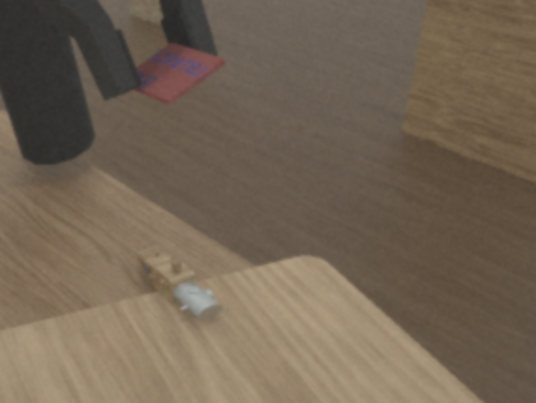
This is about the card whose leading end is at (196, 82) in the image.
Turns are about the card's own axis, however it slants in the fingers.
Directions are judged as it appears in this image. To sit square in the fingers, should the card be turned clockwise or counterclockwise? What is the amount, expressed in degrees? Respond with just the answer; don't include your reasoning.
clockwise, 16°
